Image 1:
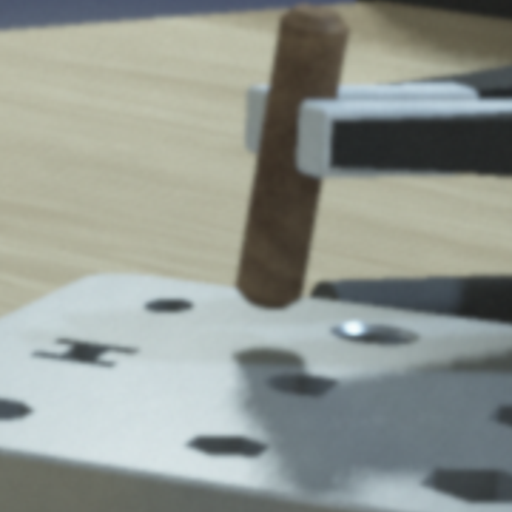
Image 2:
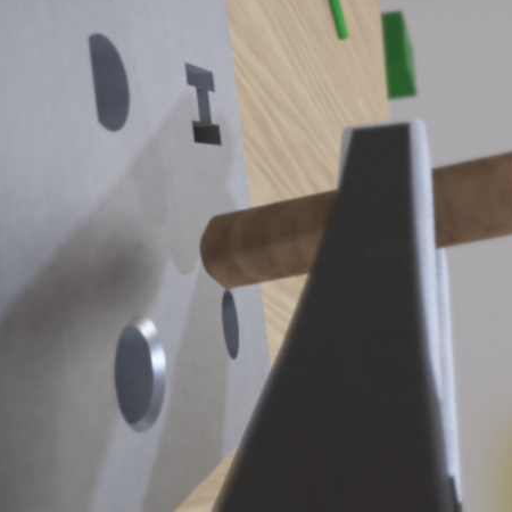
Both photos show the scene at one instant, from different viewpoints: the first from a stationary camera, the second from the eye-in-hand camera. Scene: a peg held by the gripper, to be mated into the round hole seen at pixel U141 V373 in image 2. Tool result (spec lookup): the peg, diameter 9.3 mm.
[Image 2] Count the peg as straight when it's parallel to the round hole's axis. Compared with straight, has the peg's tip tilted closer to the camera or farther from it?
Farther from the camera.
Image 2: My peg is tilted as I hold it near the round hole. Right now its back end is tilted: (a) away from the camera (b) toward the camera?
b
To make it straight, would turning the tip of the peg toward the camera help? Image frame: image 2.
Yes
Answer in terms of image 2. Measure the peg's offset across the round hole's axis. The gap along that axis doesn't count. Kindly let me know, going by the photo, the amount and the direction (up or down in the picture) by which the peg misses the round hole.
Up, 13 mm
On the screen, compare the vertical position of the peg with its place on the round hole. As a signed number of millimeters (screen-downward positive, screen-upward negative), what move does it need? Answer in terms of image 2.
+13 mm
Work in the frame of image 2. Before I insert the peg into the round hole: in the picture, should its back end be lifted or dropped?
Dropped
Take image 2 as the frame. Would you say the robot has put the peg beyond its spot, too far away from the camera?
Yes
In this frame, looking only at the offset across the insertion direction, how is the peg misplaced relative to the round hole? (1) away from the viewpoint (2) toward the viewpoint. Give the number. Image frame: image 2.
1
